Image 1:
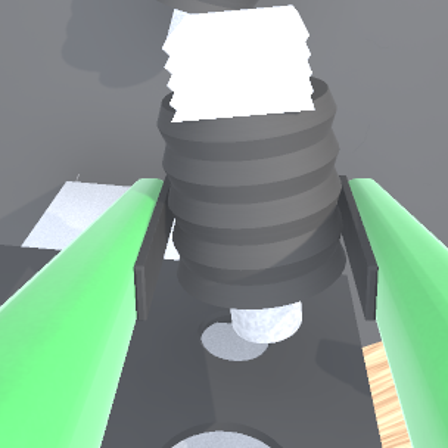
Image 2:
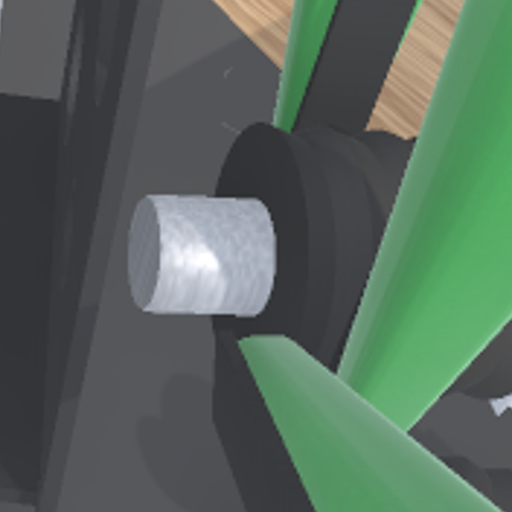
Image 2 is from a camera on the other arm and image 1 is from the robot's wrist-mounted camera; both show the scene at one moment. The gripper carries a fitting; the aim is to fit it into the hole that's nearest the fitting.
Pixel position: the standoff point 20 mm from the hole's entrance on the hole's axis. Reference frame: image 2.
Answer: (224, 255)

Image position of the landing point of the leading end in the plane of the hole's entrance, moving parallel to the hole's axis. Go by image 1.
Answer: (264, 349)

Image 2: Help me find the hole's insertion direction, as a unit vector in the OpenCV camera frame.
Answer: [-0.99, -0.12, 0.00]

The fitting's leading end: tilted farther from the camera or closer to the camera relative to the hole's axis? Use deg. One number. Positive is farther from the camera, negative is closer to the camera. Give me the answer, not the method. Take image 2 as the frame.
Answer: -9.8

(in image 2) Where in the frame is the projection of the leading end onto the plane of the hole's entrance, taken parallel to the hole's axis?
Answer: (88, 245)

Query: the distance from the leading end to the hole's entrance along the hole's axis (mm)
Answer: 7.6 mm

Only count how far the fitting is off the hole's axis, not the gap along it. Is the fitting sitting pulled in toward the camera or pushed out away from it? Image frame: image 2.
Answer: Pulled in toward the camera, 8.3 mm.

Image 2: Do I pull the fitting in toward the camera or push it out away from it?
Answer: Push it out away from the camera, 8.3 mm.

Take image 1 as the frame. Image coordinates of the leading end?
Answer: (267, 322)

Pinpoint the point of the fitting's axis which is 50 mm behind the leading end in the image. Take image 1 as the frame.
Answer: (246, 110)

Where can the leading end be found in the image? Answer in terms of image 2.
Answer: (143, 252)

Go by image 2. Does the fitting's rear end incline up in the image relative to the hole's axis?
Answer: yes

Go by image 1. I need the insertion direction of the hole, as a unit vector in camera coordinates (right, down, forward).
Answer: [-0.09, 0.95, 0.30]

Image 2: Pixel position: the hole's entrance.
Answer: (84, 237)

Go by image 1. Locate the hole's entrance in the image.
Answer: (235, 333)

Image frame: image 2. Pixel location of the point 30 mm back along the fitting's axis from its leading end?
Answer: (351, 261)

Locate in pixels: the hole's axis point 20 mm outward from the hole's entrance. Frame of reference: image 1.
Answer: (242, 260)

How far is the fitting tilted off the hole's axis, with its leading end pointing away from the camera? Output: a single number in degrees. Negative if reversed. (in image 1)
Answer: -2.8

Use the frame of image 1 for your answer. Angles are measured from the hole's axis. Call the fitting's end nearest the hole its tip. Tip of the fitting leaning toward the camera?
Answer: Yes
